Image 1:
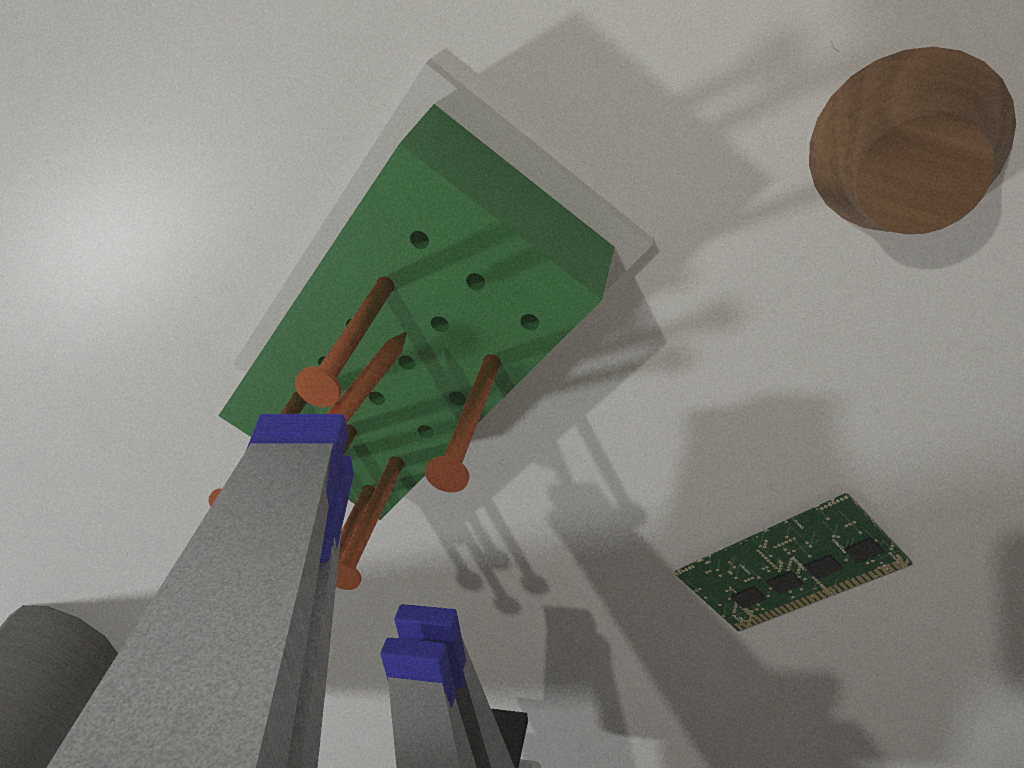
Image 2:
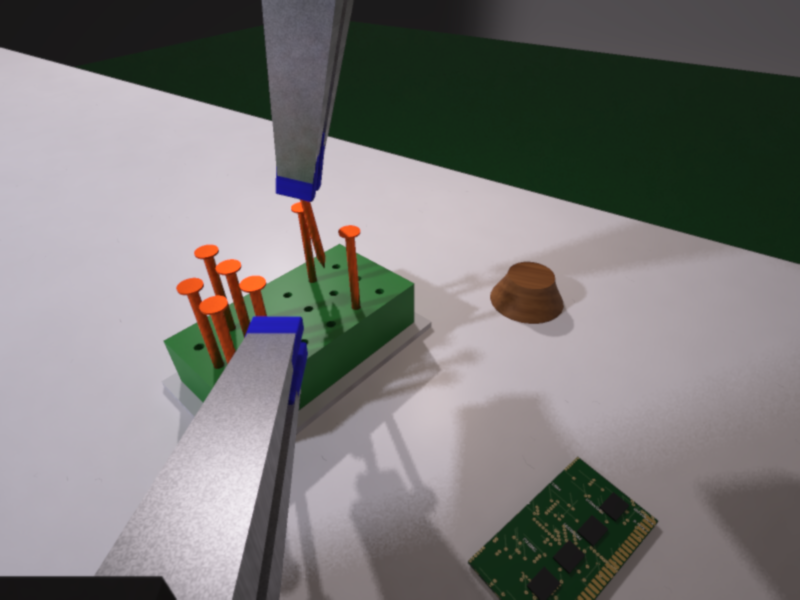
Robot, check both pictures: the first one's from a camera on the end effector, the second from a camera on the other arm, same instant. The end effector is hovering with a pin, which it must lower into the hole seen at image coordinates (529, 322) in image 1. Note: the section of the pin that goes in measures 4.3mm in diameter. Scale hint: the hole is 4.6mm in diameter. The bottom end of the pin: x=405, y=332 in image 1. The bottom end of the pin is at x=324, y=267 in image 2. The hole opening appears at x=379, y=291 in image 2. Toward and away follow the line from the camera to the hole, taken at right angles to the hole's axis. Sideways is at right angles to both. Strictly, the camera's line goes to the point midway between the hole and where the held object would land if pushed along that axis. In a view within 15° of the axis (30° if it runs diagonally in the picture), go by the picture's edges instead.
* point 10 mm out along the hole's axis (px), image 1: x=521, y=345
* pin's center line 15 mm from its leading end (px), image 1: x=376, y=368
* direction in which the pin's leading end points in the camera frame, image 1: [0.32, -0.57, 0.75]
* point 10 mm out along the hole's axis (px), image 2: x=378, y=275
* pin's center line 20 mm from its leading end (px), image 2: x=314, y=232
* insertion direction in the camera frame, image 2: [0.01, 0.77, 0.63]
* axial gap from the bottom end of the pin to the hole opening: 12 mm
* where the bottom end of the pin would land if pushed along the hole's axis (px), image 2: x=326, y=287
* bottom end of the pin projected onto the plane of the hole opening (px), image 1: x=420, y=306
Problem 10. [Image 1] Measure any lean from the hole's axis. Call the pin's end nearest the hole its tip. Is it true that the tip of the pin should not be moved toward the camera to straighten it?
Yes
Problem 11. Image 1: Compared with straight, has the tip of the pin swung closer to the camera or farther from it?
closer
